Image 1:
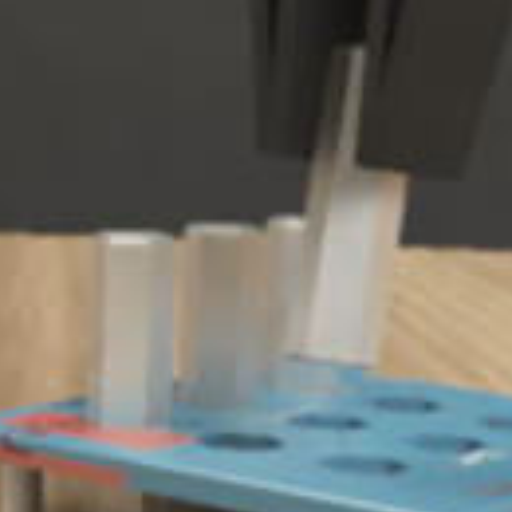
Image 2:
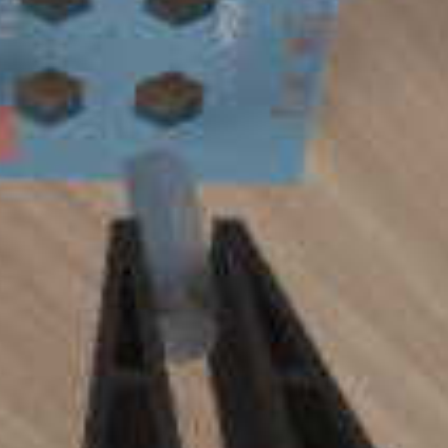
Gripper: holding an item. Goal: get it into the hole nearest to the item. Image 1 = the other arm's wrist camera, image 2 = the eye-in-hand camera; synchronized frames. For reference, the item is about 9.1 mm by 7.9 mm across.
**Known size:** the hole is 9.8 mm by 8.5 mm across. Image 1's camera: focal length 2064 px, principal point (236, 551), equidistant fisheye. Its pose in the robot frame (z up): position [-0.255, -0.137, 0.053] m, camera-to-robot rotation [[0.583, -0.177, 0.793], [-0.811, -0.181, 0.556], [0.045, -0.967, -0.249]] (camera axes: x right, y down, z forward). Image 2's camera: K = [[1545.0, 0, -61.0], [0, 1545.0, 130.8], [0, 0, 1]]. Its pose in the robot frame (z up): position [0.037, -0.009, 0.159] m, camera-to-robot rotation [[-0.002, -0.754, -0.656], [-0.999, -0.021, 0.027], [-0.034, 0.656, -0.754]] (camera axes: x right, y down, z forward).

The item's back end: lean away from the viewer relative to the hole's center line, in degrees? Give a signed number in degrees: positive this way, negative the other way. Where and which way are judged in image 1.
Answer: 8
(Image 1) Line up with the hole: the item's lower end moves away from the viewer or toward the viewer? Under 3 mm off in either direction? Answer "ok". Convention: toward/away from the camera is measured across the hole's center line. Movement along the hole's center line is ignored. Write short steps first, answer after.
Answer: Image 1: tip at (329, 365), hole at (362, 464)
Image 2: tip at (153, 175), hole at (168, 100)
Let g be the gap along the axis, d the offset away from image 1's camera, and s the offset to the right in image 1
s ≈ -3.8 mm
In image 1 it looks 9.4 mm out along the axis: 0.98 g + 0.2 d = 9.4
In image 2 it looks 8.8 mm out along the axis: 0.65 g - 0.71 d - 0.28 s = 8.8
Solving: g = 10.0 mm, d = -1.8 mm
=> ok
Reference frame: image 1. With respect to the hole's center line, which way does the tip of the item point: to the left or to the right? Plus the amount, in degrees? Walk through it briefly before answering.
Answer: Tip at (329, 365)
10 mm back along its center line: (346, 262)
If it were straight, that would be at (335, 262)
The difference has a component of 10.6 px to the right
At about 10.41 px/mm, that's 10.6 / 10.41 = 1.0 mm
Its back end leans asin(1.0 / 10) = 6° that way, so its tip points to the left
=> Left, 6 degrees
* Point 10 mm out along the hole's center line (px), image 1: (368, 364)
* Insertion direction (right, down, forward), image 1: [-0.05, 0.97, 0.25]
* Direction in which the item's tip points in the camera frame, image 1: [-0.16, 0.98, 0.12]
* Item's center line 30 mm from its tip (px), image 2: (181, 331)
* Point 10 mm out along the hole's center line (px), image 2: (175, 154)
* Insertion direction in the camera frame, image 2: [0.03, -0.66, 0.75]
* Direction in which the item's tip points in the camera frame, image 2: [0.02, -0.52, 0.86]
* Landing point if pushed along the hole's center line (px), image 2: (148, 121)
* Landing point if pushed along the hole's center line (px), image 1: (324, 466)
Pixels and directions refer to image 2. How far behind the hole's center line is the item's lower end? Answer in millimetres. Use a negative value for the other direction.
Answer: 3.1
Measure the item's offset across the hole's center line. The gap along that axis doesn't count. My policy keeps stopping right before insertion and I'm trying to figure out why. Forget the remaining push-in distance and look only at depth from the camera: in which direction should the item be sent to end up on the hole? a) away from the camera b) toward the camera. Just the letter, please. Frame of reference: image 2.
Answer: b
